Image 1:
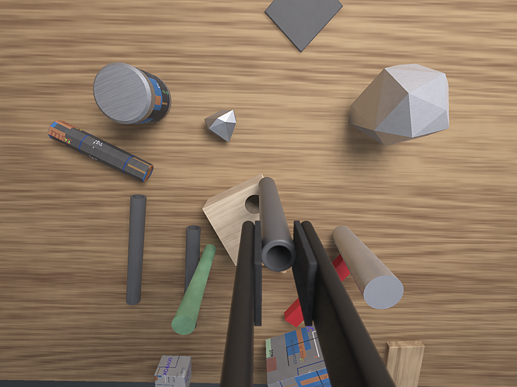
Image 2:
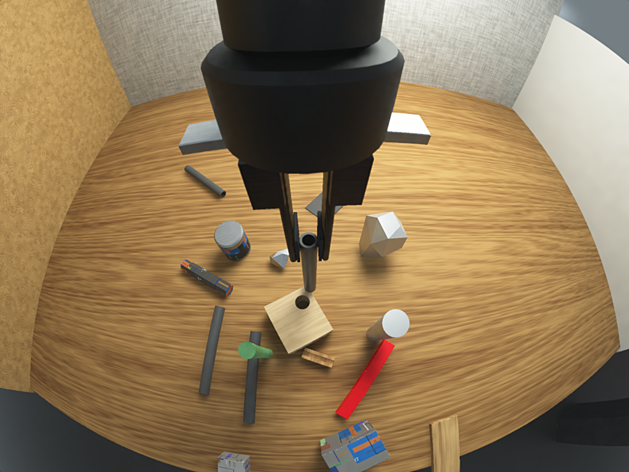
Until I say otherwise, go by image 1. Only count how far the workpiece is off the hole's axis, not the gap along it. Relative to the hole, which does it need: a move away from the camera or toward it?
away

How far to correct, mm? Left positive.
10.5 mm

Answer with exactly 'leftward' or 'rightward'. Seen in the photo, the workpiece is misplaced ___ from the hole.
rightward
